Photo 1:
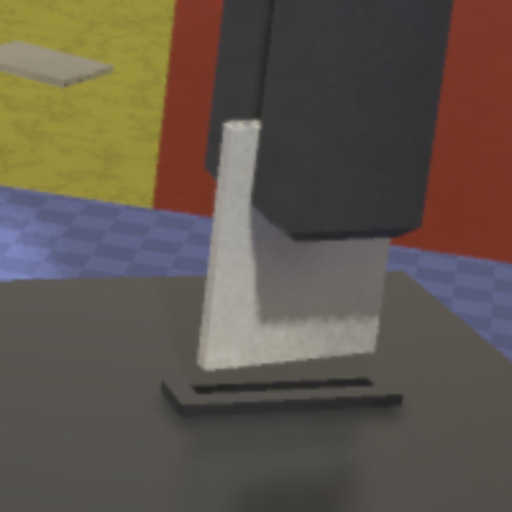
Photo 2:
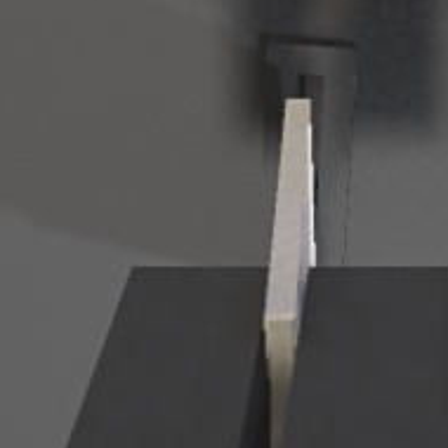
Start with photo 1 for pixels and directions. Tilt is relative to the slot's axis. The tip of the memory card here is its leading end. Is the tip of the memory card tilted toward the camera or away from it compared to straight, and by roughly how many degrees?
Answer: Away from the camera, 4°
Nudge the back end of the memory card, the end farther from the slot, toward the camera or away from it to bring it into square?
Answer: Away from it
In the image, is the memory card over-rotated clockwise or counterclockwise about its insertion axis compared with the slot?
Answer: counterclockwise
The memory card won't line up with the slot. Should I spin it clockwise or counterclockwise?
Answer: Spin it 4° clockwise.
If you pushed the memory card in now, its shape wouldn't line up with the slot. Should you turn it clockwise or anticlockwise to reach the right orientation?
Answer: Turn it clockwise.
